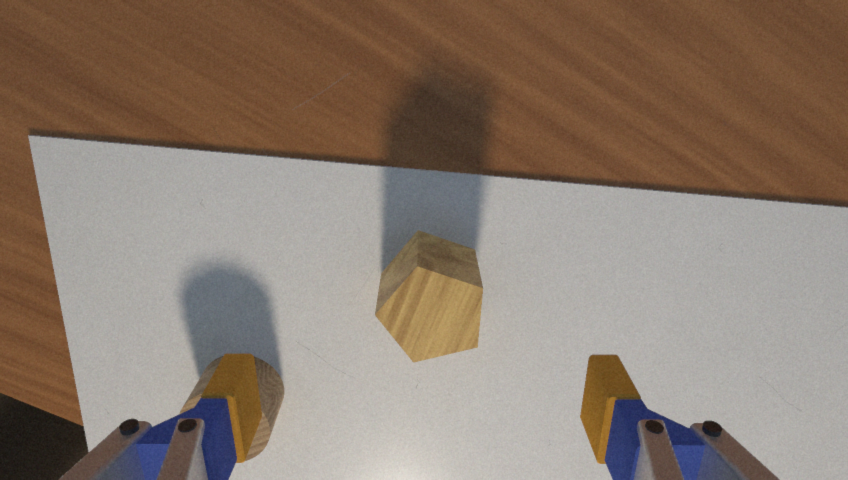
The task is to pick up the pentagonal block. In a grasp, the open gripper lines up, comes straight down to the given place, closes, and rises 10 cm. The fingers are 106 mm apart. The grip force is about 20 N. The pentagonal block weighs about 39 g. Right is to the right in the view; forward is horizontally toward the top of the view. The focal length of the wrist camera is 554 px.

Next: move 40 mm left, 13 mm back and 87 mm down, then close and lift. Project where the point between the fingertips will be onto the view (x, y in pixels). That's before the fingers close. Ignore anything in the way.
(339, 293)

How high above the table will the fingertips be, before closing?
18 mm

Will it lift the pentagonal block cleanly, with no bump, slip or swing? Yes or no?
No
